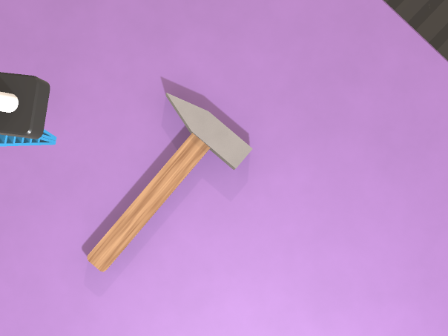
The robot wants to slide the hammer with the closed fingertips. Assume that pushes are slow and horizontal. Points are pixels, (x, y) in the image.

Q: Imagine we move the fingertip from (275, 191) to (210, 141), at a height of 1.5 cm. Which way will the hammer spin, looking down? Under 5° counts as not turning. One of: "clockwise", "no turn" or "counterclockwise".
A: no turn
